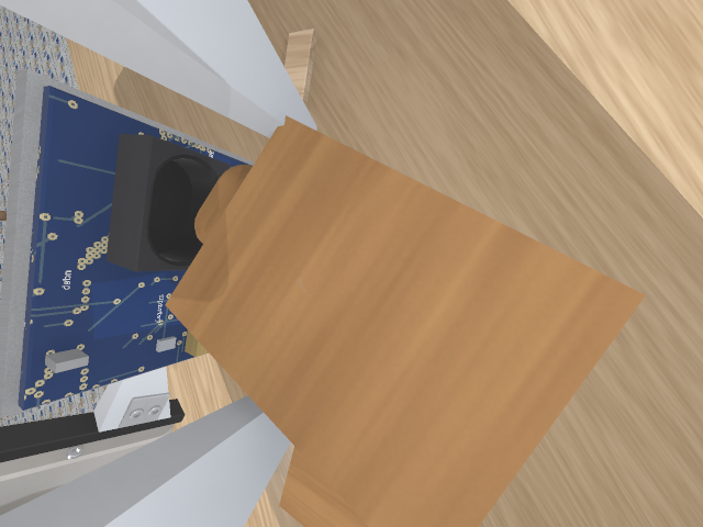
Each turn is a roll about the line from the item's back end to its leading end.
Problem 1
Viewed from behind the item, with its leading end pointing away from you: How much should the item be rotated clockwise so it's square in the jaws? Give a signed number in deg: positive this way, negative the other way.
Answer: -12
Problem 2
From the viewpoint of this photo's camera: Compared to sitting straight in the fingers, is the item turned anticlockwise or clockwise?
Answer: Clockwise
